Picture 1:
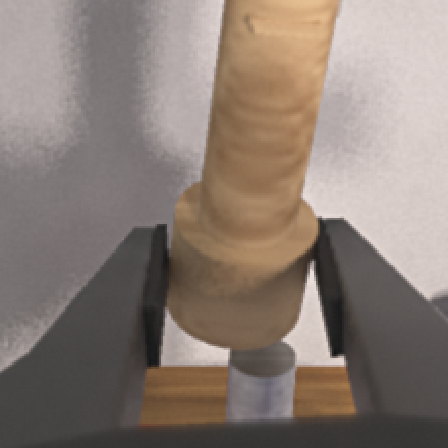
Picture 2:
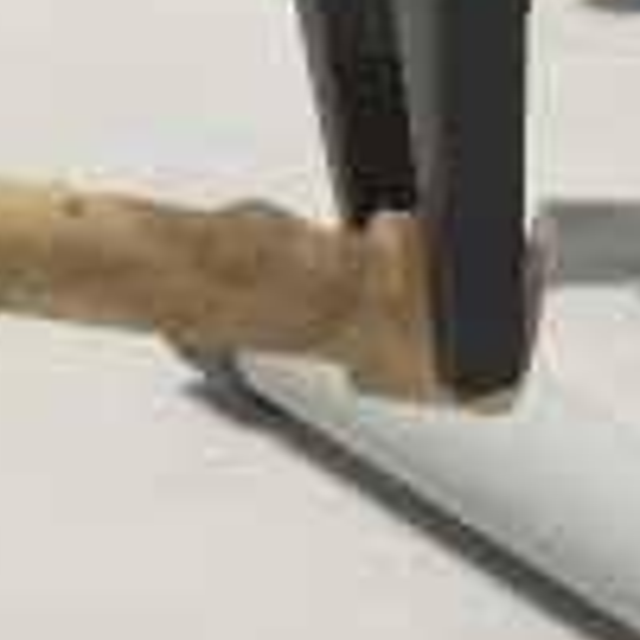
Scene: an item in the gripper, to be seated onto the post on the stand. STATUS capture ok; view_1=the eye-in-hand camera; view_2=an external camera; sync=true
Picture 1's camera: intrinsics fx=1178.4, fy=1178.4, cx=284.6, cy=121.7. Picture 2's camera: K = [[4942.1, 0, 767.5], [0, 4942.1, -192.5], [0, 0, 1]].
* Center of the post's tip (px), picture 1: [262, 356]
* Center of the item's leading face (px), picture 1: [233, 302]
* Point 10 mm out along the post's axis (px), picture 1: [267, 278]
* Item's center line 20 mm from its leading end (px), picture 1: [256, 158]
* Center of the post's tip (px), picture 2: [544, 244]
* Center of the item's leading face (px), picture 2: [513, 324]
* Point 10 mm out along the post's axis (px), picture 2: [427, 247]
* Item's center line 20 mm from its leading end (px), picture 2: [278, 287]
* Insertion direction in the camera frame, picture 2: [0.94, 0.01, 0.35]
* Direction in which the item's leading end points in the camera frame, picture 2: [0.93, 0.18, 0.32]
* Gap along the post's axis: 3.1 mm
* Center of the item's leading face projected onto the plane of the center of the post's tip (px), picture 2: [550, 323]
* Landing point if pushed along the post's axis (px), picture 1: [232, 325]
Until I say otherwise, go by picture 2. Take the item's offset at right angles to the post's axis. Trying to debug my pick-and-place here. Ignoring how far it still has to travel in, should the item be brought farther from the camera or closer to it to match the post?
Farther
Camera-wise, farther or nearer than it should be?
Nearer
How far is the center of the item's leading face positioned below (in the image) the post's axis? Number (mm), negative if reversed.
+6.4
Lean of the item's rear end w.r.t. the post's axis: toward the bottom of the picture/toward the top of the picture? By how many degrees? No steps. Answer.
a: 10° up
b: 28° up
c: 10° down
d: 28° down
a
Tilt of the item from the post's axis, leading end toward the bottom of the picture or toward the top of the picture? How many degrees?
Down, 10°
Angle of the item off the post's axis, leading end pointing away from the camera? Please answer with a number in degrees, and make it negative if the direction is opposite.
-1
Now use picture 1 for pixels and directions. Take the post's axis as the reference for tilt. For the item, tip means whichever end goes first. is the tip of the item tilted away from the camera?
yes
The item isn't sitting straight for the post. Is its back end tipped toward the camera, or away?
Toward
